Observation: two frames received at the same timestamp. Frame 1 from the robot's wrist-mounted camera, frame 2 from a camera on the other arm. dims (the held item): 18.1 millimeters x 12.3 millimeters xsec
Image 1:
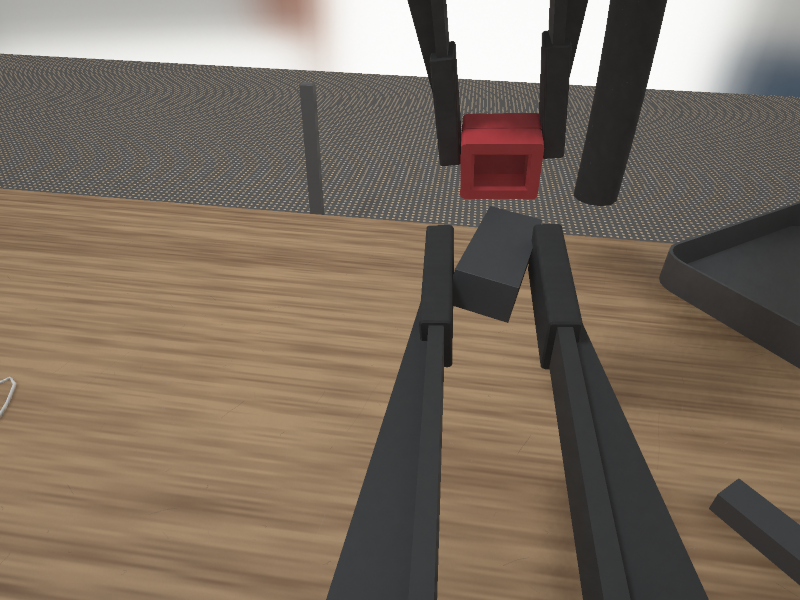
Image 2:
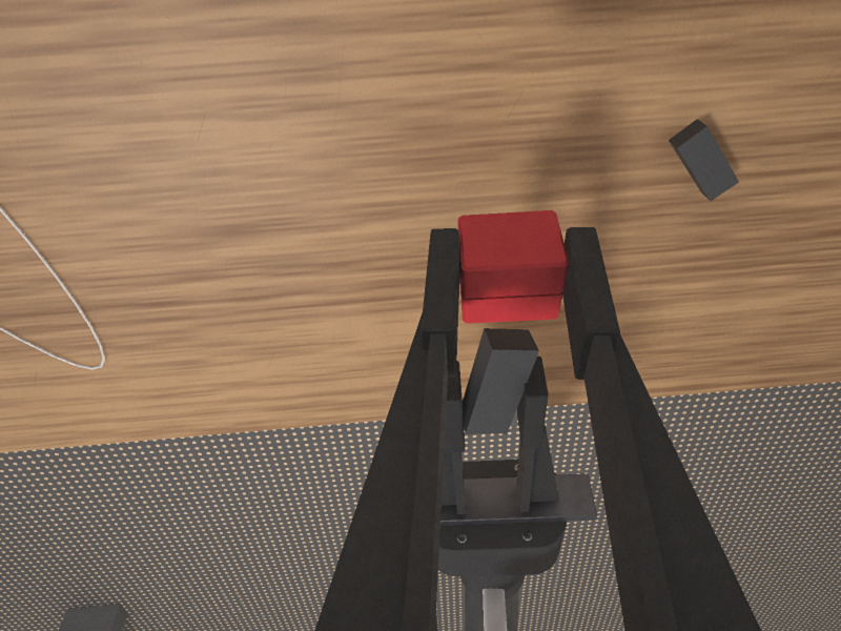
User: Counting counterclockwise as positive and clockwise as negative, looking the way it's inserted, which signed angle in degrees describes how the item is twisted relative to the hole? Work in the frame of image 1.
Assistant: -8.1°

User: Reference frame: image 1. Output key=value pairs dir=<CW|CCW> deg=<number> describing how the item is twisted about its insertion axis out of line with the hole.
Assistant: dir=CW deg=8.1

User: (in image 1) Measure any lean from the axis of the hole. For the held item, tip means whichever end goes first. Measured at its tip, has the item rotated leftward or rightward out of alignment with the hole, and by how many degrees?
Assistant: Rightward, 11.8°

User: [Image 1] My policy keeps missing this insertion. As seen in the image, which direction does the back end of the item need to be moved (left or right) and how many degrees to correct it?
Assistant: Right, 11.8 degrees

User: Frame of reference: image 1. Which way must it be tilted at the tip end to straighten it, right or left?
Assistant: left

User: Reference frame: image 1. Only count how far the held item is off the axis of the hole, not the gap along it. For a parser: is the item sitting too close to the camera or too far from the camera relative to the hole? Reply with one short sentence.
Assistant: It is too far from the camera.

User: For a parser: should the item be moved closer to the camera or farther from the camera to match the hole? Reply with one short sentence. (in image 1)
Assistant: It should be moved closer to the camera.

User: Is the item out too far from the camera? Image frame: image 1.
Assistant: Yes

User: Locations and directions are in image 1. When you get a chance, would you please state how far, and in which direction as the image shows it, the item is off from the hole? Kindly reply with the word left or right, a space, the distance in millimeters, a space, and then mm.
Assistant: right 3 mm

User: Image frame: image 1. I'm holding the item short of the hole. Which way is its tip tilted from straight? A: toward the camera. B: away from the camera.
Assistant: B

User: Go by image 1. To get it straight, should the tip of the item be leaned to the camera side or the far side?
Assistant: Lean it 14.9° to the camera side.

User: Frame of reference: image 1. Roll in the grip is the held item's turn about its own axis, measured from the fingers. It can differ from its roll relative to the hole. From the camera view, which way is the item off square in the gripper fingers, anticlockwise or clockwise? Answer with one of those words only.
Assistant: clockwise

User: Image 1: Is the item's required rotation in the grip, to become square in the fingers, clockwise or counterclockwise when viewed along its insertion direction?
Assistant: Counterclockwise
